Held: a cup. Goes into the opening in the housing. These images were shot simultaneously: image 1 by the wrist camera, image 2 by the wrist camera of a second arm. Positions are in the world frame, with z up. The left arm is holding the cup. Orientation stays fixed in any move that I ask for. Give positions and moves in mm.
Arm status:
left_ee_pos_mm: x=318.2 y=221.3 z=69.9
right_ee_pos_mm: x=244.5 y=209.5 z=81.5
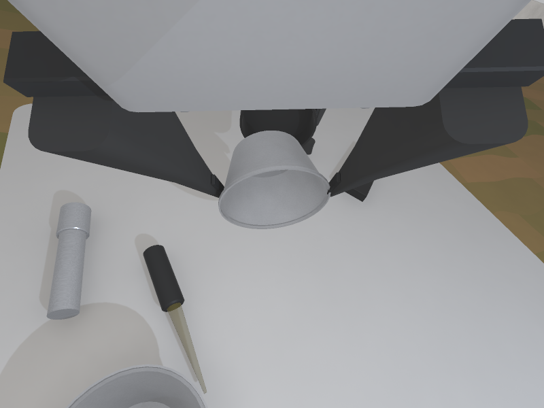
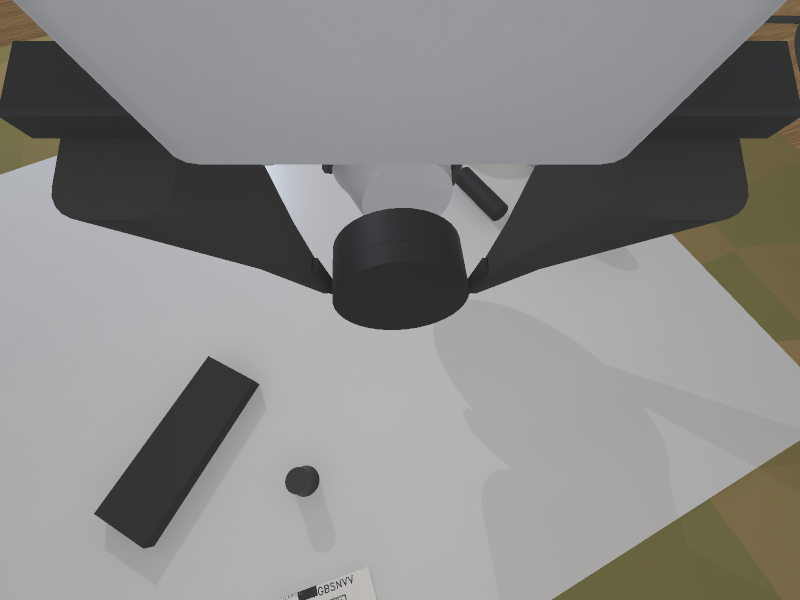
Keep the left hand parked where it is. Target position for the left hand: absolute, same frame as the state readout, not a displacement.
x=318.2 y=221.3 z=69.9
